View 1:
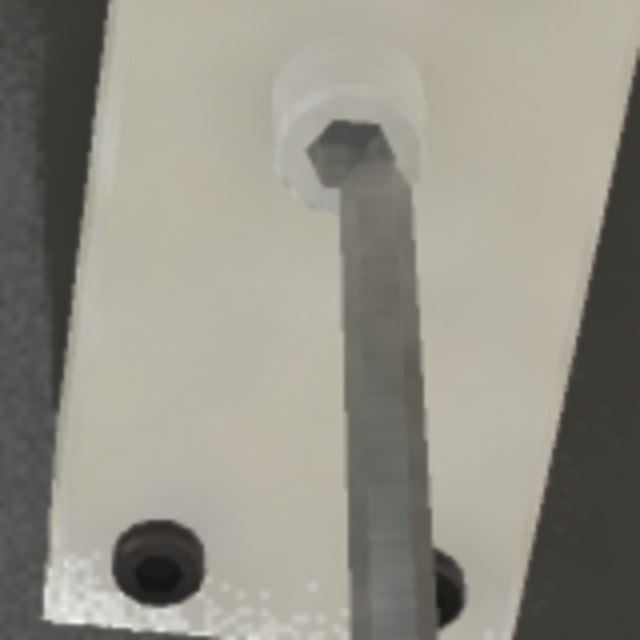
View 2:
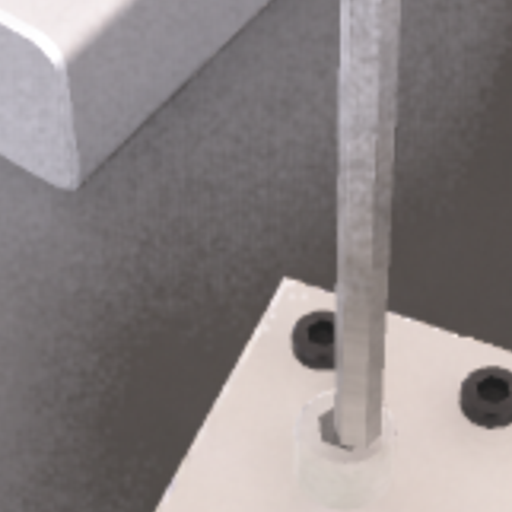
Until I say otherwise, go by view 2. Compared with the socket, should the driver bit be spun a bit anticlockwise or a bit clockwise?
clockwise
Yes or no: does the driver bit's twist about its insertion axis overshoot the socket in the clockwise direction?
No
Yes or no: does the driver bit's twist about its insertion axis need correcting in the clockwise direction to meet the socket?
Yes
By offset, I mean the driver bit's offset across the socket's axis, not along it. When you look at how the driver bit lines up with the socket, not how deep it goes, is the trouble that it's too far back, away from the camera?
No
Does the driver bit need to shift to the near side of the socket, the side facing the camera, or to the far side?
far
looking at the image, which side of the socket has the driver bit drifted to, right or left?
right
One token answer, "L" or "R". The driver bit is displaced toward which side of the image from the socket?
R
